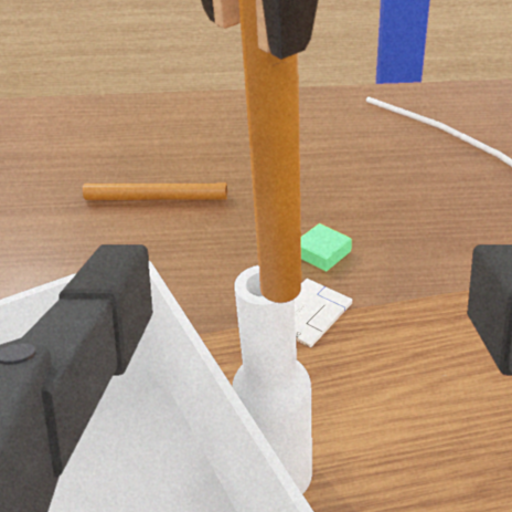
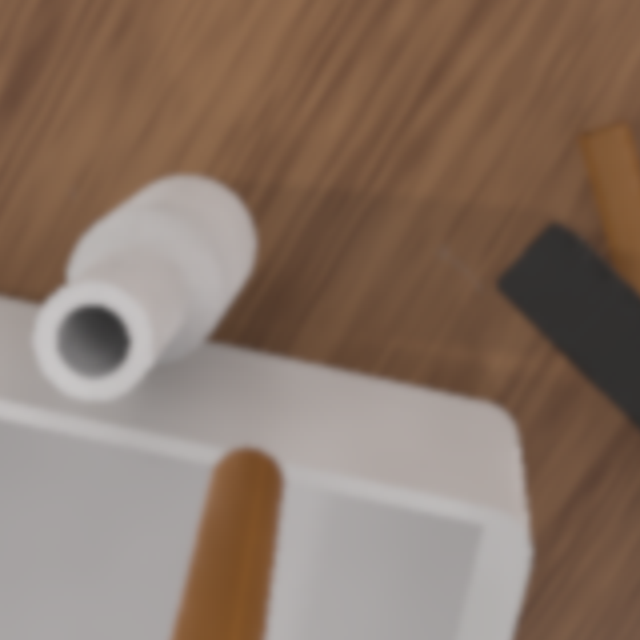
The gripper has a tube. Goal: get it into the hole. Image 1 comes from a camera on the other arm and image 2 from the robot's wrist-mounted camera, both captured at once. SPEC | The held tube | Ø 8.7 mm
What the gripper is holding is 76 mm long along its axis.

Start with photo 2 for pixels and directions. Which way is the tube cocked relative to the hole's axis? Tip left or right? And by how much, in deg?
3° left

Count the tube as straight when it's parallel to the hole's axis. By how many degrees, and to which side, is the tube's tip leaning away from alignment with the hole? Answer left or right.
3 degrees, left

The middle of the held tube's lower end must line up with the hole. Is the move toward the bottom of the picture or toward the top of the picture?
up

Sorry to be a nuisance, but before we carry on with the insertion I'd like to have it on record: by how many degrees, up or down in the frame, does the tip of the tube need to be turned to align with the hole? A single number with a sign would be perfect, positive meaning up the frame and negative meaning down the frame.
-2°

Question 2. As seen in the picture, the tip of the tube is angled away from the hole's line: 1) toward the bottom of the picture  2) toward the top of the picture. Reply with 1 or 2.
2

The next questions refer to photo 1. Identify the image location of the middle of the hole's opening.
(264,284)

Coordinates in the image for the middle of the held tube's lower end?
(280,288)

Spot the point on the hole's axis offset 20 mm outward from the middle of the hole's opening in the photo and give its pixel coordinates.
(260,221)

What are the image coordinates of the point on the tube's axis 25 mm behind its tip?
(276,192)

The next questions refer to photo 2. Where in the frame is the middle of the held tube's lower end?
(247,482)

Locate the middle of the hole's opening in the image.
(93,341)

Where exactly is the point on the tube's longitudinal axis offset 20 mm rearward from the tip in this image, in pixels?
(236,540)

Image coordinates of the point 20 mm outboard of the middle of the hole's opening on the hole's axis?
(60,375)

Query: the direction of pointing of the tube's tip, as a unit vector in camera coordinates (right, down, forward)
[0.03, -0.28, 0.96]

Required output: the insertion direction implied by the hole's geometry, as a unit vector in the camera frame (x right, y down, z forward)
[0.08, -0.25, 0.97]

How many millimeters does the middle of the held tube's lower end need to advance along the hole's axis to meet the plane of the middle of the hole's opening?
20.4 mm

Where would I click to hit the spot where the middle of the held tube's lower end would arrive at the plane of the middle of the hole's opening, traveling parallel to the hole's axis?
(265,439)

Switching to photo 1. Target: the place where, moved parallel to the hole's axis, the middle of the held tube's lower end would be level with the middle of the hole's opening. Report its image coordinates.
(284,354)

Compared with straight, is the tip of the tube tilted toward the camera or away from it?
The tip is tilted 4° away from the camera.
